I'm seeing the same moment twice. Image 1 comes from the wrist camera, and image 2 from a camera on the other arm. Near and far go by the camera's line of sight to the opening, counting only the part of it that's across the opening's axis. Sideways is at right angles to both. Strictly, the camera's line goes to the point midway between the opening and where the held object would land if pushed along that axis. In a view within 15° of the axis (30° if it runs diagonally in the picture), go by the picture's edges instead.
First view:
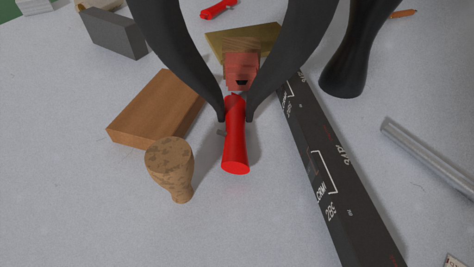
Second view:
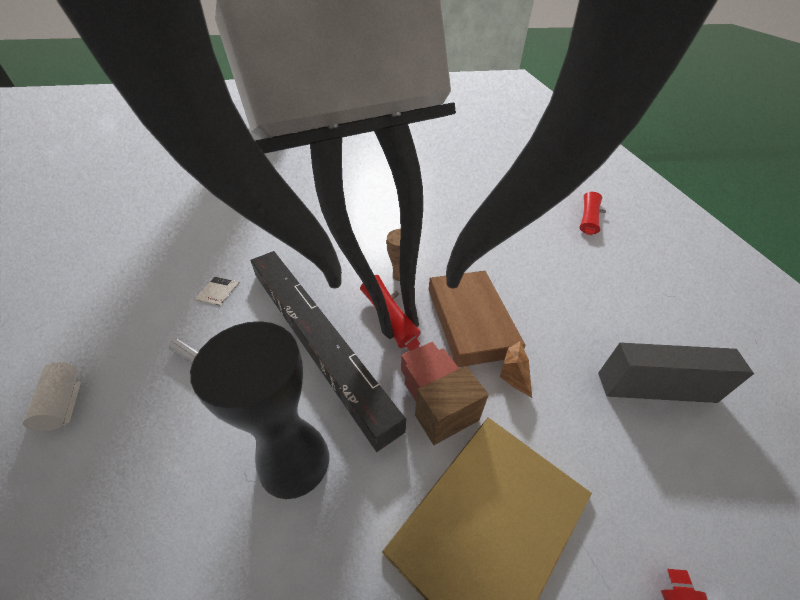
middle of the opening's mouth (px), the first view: [241, 82]
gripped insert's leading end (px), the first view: [235, 95]
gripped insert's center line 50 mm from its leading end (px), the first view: [235, 147]
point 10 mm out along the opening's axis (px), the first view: [241, 91]
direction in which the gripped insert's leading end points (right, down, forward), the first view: [-0.01, -0.73, 0.69]
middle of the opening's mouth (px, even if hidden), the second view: [416, 355]
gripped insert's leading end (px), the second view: [415, 347]
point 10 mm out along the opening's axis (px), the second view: [407, 343]
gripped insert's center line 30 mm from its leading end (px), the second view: [392, 315]
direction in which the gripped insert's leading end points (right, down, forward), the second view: [0.48, 0.66, -0.58]
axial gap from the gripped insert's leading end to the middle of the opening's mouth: 8 mm
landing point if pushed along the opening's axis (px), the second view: [422, 357]
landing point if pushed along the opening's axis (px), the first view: [235, 88]
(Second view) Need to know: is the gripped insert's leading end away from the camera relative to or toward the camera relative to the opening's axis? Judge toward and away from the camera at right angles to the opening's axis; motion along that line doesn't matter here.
away
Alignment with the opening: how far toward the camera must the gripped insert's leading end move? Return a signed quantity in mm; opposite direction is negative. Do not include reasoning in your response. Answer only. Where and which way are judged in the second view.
+7
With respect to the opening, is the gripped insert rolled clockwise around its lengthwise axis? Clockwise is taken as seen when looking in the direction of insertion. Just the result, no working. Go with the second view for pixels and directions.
yes
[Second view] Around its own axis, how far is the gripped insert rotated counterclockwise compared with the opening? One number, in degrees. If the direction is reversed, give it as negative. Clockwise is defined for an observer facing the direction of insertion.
-28.0
